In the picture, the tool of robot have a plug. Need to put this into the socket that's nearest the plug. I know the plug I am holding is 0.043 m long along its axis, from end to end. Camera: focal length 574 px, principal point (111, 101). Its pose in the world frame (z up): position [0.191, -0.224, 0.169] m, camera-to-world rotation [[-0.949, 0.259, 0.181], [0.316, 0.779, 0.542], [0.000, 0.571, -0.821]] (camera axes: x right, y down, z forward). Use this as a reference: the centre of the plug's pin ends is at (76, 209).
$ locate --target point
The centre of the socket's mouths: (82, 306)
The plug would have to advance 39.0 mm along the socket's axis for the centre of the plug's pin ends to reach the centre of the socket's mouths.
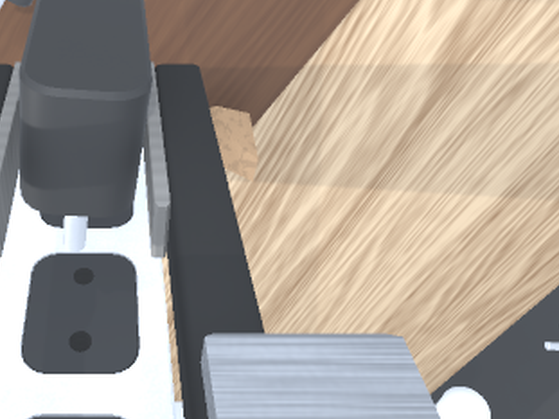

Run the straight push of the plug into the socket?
Not yet. Swing the plug's rear end 4.8 deg to the left, pivoting on its tip. Move the plug 4.2 mm away from the viewer. Then push it straight in.
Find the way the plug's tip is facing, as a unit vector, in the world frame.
[0.40, 0.92, -0.01]
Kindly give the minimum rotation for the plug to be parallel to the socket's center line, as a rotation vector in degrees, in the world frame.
[0, 0, 5]
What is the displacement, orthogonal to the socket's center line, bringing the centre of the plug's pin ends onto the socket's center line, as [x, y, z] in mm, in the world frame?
[0.2, -0.1, -4.2]
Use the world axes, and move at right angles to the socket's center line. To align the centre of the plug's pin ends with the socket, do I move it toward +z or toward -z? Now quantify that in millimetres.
4.2 mm -z
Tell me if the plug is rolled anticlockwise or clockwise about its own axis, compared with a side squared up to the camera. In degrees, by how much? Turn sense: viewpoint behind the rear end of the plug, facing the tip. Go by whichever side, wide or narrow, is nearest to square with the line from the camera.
0.1 deg anticlockwise
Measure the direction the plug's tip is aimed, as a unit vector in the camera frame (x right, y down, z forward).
[-0.09, 0.81, 0.57]
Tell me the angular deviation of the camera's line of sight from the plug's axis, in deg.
44.1
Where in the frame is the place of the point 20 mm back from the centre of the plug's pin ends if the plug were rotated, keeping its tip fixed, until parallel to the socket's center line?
(72, 133)
